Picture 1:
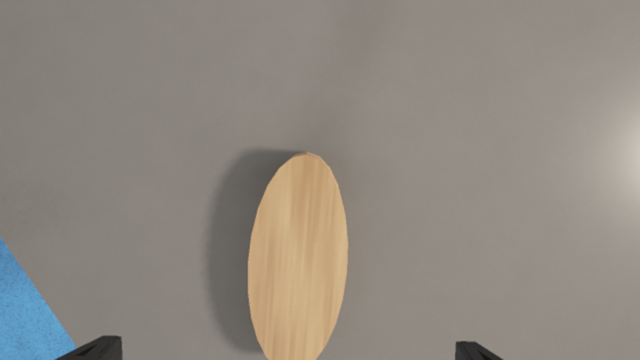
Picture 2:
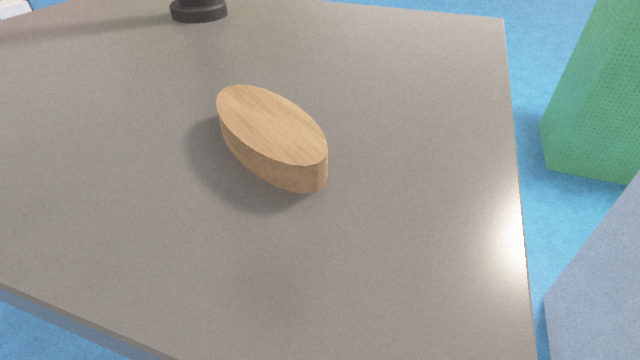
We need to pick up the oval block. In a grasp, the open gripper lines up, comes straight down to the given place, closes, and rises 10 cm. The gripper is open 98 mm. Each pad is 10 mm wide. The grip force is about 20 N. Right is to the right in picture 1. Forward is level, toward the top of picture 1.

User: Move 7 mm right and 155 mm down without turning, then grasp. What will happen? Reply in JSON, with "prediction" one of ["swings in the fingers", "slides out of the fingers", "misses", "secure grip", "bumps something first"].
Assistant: {"prediction": "secure grip"}
